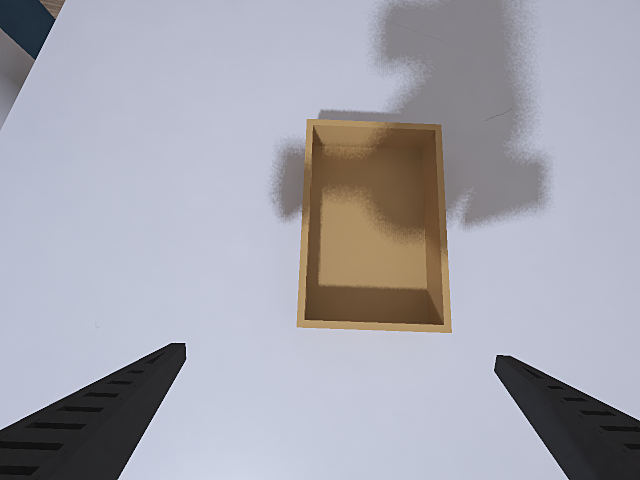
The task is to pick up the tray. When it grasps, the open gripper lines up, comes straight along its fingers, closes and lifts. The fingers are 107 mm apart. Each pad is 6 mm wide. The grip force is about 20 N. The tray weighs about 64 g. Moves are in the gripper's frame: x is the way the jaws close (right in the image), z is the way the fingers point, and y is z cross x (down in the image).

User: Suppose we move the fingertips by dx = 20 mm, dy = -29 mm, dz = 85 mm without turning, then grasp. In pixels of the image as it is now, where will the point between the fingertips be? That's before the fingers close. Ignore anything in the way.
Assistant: [369, 231]

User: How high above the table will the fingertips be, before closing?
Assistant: 25 mm

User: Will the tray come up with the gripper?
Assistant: Yes

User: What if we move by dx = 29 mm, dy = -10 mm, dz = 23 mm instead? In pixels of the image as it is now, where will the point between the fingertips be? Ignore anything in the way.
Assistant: [409, 305]

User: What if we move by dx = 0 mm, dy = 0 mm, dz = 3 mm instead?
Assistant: [340, 352]

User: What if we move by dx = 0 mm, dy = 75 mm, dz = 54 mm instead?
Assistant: [327, 424]
